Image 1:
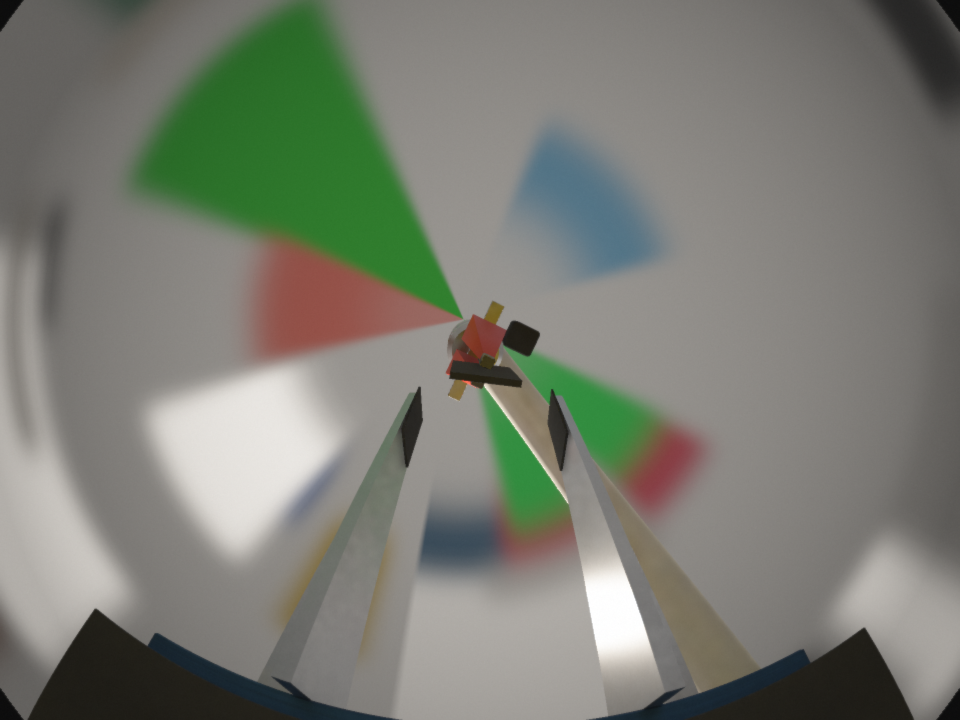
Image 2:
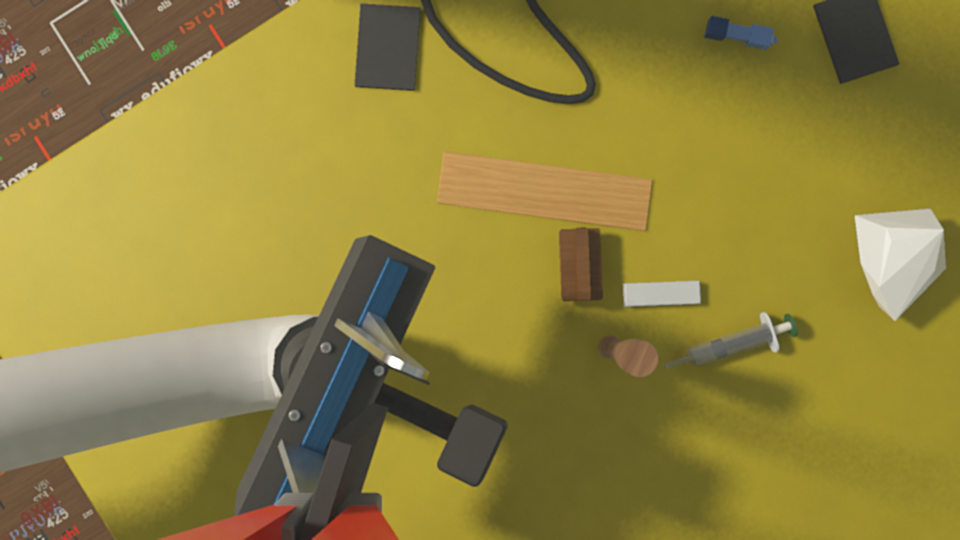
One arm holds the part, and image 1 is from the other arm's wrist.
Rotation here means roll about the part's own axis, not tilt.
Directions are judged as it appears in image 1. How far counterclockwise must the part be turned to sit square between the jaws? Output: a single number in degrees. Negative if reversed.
-17.6
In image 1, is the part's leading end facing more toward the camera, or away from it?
Toward
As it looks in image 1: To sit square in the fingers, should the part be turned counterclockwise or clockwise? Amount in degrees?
Clockwise, 17.6°
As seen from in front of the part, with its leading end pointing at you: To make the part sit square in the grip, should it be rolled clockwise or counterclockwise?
Clockwise
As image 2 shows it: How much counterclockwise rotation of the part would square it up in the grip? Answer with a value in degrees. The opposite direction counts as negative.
17.6
